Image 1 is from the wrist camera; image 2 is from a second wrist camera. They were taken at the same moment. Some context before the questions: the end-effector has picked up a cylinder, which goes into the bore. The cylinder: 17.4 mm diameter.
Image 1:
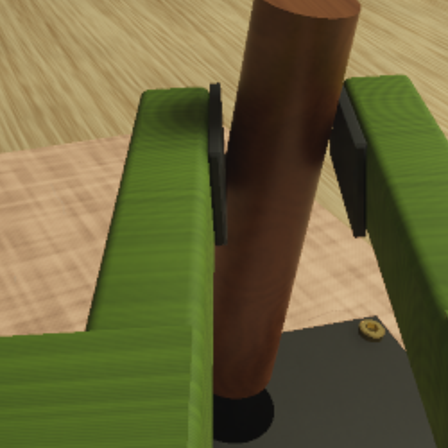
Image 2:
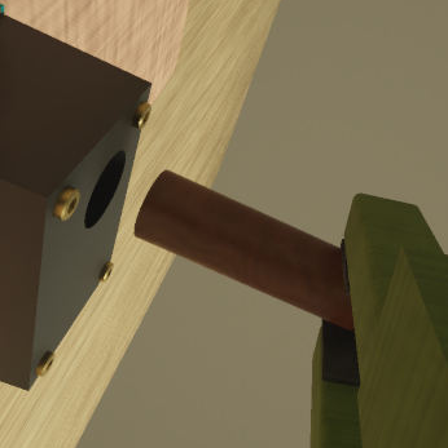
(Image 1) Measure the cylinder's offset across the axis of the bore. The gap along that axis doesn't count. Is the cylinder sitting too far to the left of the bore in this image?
Yes
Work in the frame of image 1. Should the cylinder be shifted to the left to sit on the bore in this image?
No
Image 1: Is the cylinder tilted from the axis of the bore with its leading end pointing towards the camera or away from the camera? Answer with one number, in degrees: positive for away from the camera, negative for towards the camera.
4
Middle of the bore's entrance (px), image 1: [228, 403]
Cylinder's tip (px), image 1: [230, 363]
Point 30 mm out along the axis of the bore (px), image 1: [253, 288]
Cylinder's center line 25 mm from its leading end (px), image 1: [250, 269]
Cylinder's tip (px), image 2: [152, 203]
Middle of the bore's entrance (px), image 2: [105, 189]
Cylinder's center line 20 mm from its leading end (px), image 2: [231, 238]
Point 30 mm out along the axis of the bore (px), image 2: [227, 241]
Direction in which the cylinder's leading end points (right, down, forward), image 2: [-0.90, -0.41, -0.10]
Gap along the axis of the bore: 11 mm
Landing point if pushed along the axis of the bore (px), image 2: [108, 184]
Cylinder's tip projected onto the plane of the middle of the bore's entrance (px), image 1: [222, 401]
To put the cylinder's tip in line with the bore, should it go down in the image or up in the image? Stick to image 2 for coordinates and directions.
Down
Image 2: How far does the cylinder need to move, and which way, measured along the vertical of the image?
1 mm toward the bottom
